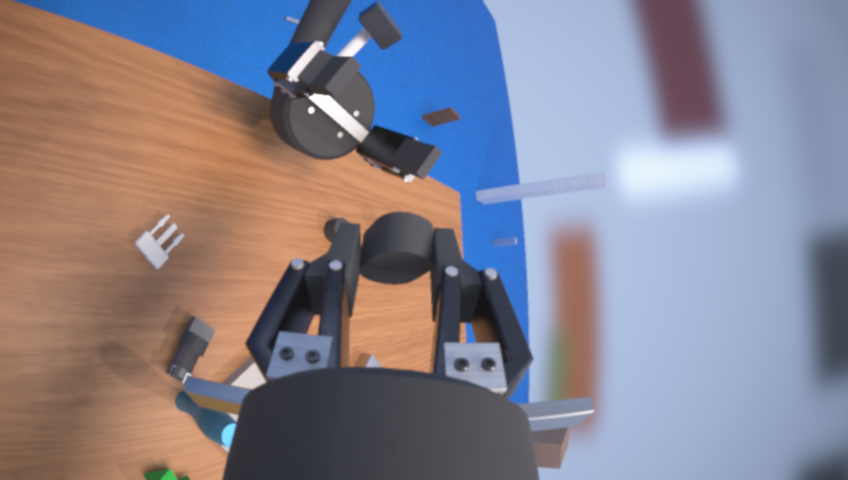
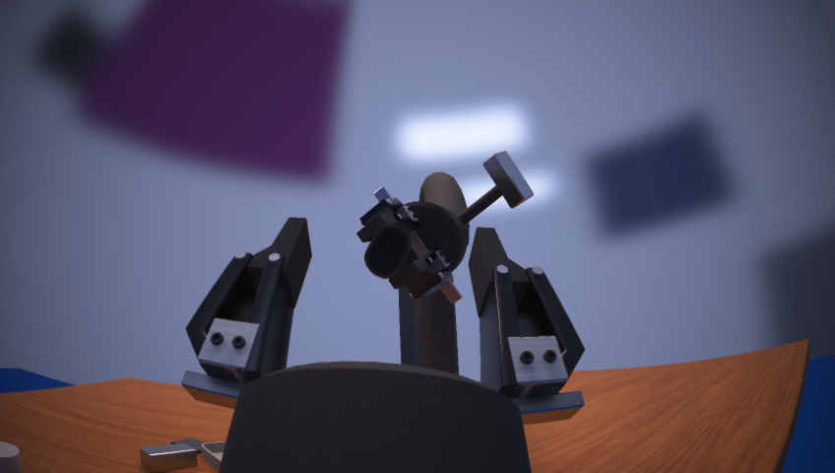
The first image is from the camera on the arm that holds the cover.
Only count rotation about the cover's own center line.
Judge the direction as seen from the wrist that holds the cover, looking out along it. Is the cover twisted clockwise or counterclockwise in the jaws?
Clockwise

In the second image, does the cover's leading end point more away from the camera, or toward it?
Toward
